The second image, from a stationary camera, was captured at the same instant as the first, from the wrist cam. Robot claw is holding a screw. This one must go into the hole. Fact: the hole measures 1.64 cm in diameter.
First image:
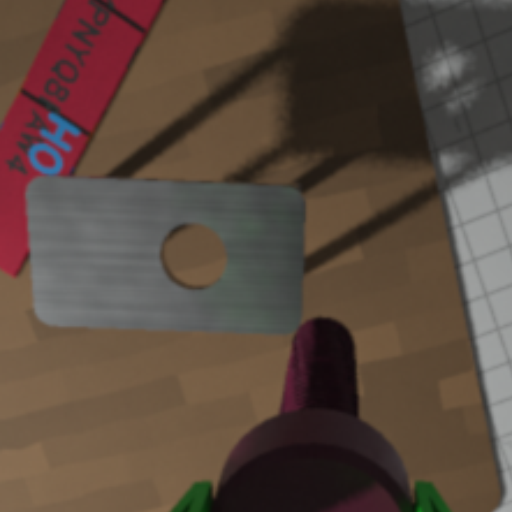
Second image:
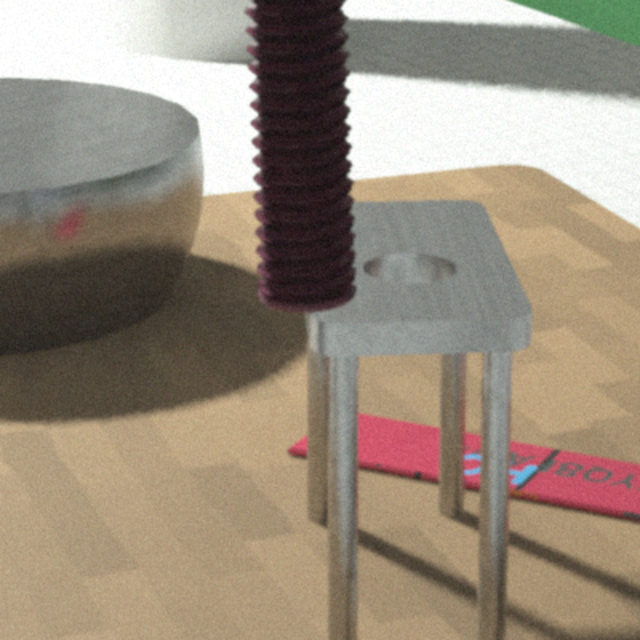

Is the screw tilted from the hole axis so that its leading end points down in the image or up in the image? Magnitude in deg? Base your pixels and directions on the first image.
2° up
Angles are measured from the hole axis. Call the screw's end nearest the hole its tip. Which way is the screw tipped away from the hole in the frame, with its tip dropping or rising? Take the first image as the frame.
rising
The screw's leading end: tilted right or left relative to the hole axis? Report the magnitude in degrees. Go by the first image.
0°
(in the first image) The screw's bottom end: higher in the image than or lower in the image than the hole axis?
Lower
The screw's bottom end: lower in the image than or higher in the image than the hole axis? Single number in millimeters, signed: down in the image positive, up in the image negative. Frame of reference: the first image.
21.1
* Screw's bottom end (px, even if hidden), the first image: [323, 346]
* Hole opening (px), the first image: [193, 256]
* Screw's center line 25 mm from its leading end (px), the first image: [321, 377]
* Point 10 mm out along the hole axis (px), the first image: [187, 263]
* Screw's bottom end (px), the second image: [307, 297]
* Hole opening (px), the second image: [410, 268]
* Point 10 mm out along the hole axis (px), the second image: [410, 212]
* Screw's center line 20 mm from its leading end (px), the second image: [303, 175]
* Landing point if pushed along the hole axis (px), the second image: [307, 336]
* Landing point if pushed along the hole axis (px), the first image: [324, 340]
